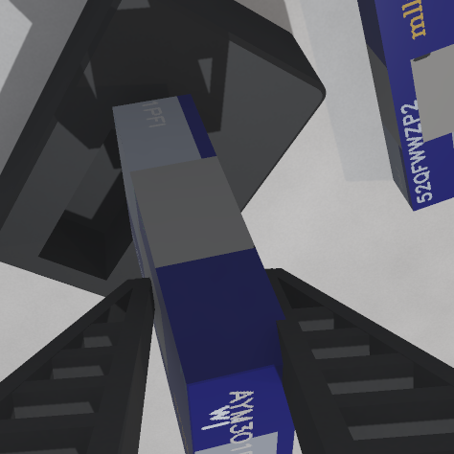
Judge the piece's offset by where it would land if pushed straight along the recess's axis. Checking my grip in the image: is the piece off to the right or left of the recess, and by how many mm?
Right, 13.0 mm

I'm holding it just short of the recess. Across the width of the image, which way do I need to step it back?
To the left.

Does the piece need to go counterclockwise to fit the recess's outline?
No

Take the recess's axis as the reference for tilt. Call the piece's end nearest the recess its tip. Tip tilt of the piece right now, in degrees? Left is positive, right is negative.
+6°

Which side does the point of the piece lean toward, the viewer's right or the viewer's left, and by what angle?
The viewer's left, 6°

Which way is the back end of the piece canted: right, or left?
It's canted right.

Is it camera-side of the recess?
Yes.

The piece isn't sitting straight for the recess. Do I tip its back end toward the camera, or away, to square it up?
Toward

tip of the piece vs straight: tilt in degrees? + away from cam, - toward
-6°

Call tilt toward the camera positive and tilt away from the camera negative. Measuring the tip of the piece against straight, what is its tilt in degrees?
+6°
